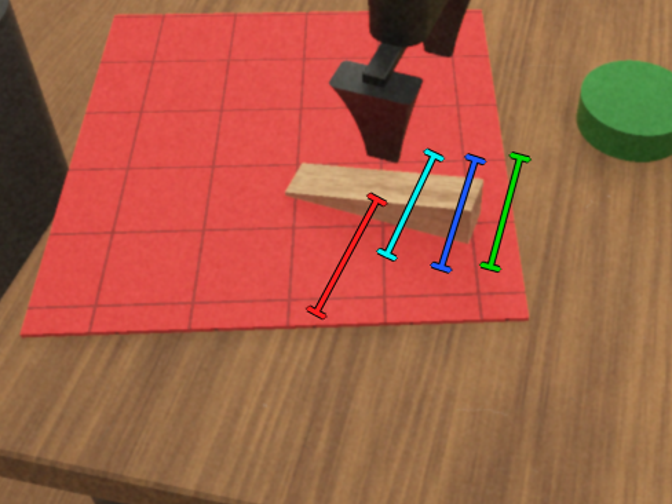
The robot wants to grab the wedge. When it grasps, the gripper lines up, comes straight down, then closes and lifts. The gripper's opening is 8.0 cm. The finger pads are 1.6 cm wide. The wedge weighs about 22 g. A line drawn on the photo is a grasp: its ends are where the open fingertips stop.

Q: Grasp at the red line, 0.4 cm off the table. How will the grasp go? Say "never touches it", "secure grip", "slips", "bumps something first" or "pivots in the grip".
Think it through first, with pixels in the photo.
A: Open fingertips: [316, 312] and [377, 199]
Way in: a finger hits the wedge at [389, 184].
Answer: bumps something first
